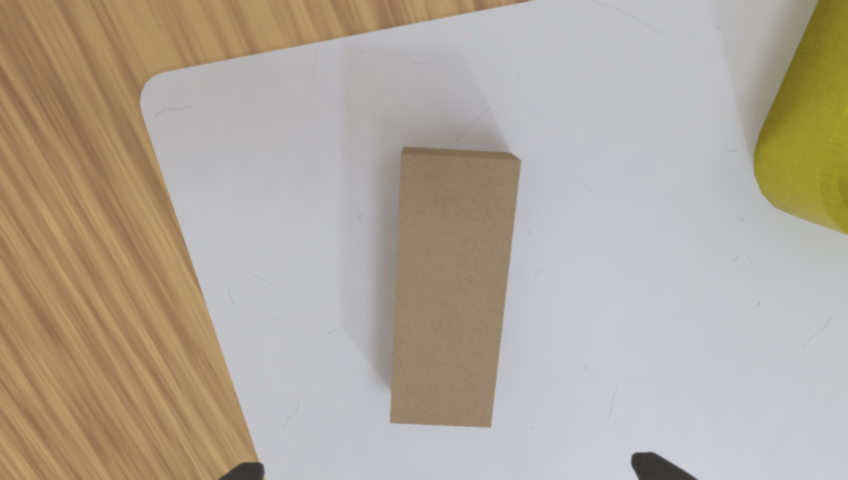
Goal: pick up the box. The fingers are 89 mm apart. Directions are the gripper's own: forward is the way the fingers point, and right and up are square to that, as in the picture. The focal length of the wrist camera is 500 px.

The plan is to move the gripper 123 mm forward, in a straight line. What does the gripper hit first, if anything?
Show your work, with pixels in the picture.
Path of the gripper's tip: [447, 464] to [434, 277]
Height above the table: 112 mm to -12 mm
After 113 mm, a finger hits the table at [533, 280].
Answer: The table
